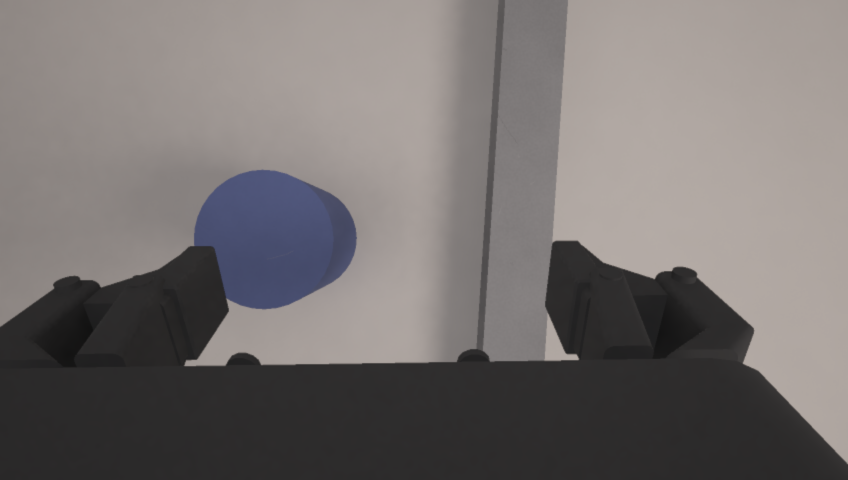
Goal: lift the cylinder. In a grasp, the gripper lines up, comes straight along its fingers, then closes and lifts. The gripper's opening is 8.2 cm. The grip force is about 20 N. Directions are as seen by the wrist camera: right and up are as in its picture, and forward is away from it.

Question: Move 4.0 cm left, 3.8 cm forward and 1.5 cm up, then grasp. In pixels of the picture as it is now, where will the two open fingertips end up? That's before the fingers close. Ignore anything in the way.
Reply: (152, 226) and (396, 222)

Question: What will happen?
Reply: It's held firmly, and lifts cleanly.
